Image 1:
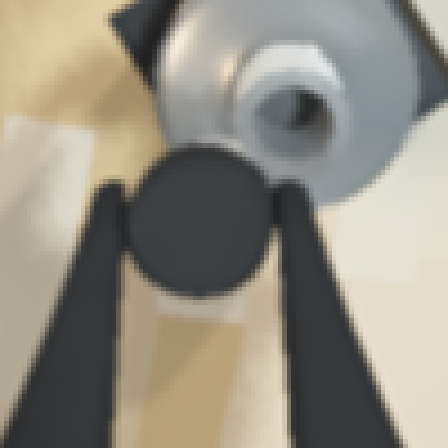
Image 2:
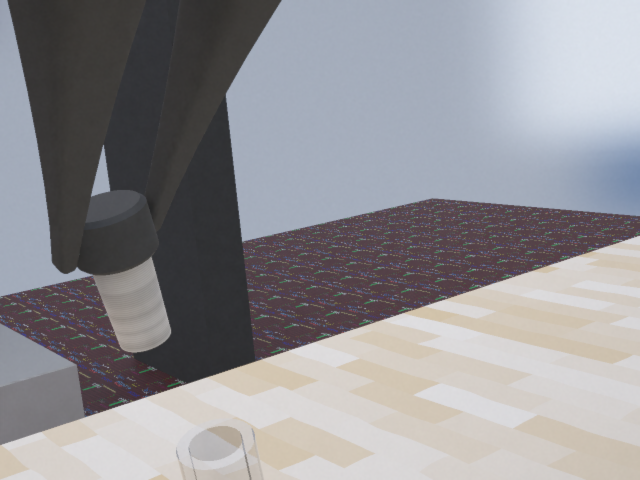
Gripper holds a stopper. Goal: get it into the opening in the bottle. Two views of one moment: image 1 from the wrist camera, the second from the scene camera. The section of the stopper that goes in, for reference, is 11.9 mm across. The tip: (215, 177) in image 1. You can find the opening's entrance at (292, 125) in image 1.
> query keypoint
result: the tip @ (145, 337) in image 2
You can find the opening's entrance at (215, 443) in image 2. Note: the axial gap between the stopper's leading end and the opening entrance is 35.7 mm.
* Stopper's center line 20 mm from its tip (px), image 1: (204, 210)
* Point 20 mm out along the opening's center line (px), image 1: (297, 150)
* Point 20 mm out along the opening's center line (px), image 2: (198, 372)
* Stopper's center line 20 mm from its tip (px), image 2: (118, 253)
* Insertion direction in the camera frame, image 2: [0.13, 0.89, 0.43]
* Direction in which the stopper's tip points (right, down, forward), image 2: [0.18, 0.88, 0.44]
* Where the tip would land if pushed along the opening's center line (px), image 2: (180, 471)
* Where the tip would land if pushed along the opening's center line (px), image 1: (221, 127)
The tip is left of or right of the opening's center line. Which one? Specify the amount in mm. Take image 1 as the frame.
11.3 mm left
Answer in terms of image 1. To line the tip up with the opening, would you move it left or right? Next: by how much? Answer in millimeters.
11.3 mm right
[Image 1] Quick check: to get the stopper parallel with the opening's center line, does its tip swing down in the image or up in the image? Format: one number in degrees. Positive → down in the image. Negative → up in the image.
-1.5
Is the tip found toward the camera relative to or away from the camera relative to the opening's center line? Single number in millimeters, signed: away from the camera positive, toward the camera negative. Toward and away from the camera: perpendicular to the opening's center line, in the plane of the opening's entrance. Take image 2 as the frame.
-6.5
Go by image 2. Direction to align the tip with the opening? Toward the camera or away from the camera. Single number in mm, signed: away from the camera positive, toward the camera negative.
6.5
